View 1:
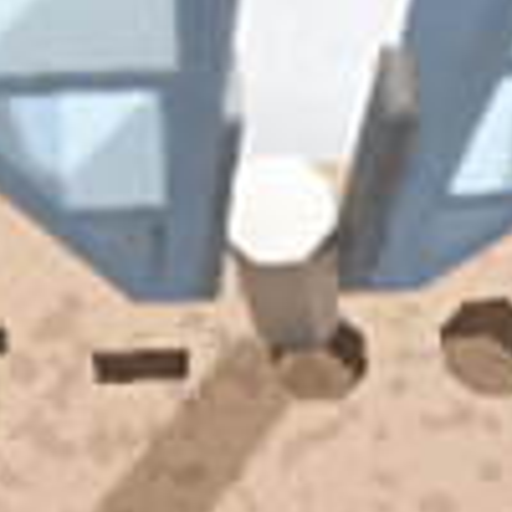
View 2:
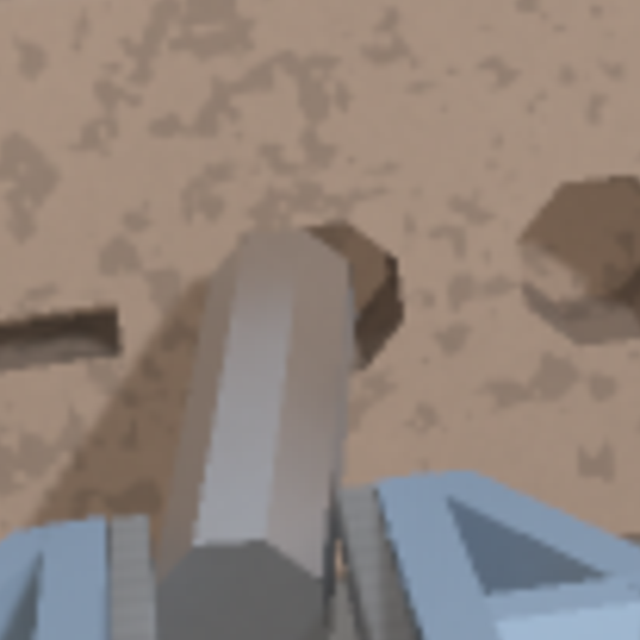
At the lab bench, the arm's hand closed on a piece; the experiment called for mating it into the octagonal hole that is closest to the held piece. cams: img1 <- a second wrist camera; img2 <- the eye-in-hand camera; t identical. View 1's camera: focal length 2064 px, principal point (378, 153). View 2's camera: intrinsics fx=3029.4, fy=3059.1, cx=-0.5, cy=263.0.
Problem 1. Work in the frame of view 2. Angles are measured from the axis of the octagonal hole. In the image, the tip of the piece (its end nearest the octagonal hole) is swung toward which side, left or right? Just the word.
right
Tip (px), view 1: (296, 309)

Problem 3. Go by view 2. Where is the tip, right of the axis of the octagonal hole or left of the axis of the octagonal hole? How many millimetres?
3 mm left

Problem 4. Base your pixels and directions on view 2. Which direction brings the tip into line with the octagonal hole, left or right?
Right
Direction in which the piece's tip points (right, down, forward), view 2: [0.14, -0.40, 0.91]
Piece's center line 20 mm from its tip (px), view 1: (286, 258)
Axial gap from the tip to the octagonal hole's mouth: 6 mm
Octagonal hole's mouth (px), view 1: (319, 356)
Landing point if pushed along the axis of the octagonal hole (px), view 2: (277, 268)
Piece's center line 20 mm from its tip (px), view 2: (261, 459)
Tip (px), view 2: (283, 295)

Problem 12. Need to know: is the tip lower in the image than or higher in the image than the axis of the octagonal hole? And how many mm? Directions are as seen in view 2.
2 mm higher

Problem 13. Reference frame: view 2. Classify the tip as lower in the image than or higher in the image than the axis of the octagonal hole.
Higher
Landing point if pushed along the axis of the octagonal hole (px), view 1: (290, 334)

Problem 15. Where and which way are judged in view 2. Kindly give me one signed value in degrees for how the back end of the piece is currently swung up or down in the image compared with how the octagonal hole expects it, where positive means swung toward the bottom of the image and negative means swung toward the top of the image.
+10°
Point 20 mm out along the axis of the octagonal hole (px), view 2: (351, 399)
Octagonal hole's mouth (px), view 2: (324, 300)
